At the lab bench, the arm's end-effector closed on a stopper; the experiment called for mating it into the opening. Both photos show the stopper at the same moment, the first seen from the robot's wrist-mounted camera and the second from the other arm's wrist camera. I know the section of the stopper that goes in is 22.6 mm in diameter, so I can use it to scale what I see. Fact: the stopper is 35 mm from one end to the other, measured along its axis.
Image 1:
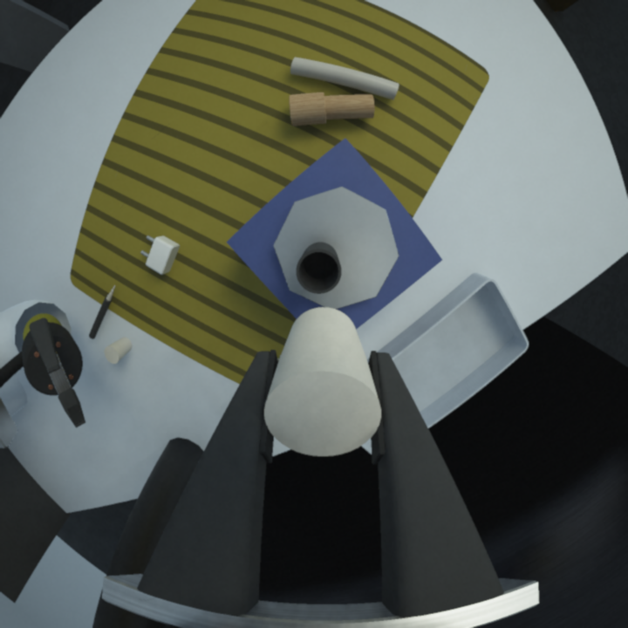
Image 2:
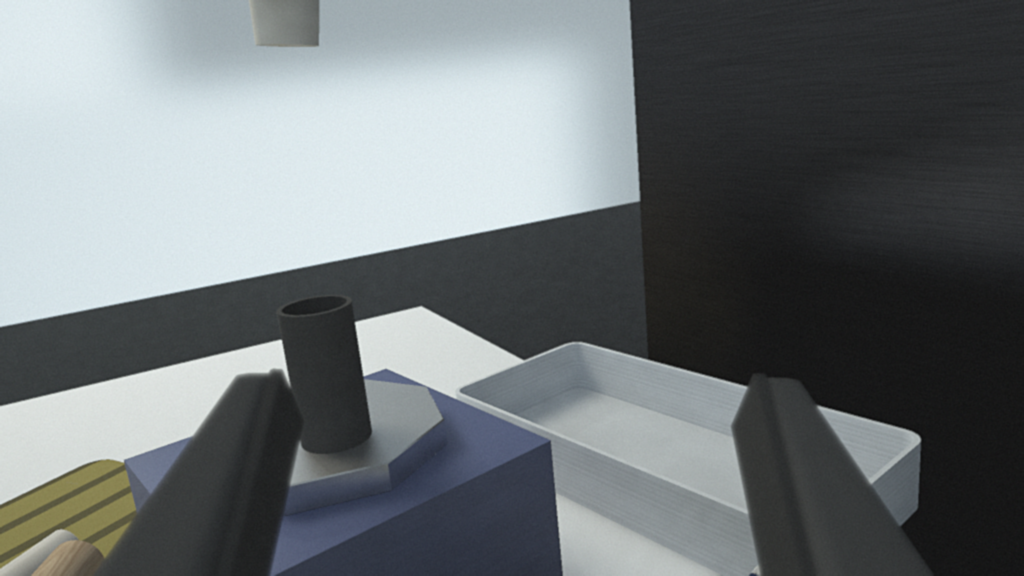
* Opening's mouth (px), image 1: (318, 271)
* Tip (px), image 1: (323, 338)
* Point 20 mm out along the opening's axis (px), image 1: (317, 278)
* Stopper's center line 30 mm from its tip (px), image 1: (322, 402)
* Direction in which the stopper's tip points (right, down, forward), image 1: [0.01, -0.40, 0.91]
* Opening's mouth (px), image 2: (314, 305)
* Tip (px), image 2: (287, 45)
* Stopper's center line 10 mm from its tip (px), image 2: (285, 13)
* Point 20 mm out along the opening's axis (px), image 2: (305, 250)
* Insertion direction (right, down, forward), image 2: [0.09, 0.96, 0.26]
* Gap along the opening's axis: 87.8 mm
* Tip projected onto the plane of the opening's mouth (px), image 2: (329, 301)
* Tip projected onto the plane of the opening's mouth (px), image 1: (324, 279)
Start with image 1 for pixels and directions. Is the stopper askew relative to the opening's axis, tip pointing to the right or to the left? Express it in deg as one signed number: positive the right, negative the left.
0
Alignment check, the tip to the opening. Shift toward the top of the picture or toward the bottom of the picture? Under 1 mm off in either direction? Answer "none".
Up
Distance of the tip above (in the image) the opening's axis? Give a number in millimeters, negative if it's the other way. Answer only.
-4.6
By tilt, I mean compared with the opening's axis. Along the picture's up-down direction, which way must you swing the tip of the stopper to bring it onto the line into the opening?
Downward
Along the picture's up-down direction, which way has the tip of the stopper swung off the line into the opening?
Upward
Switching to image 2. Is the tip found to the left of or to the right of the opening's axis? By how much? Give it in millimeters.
Right, 5.4 mm
